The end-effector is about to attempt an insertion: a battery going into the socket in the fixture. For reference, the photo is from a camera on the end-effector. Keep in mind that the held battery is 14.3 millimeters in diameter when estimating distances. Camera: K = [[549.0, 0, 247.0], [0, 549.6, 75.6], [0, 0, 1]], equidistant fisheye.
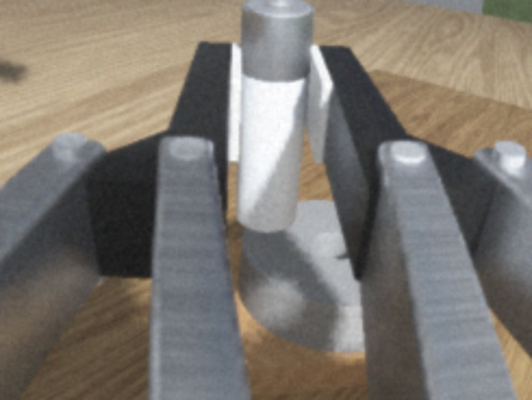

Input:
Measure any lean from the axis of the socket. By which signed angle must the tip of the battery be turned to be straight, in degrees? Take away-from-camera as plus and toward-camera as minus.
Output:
-8°
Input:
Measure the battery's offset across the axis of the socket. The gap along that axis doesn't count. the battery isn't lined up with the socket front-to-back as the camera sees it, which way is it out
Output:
forward, toward the camera
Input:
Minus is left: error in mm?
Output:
-19.4 mm
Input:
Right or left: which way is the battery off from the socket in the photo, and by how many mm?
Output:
Left, 19.4 mm
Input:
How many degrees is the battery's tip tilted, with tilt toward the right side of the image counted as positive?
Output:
2°
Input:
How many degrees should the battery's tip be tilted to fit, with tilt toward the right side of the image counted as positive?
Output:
-2°
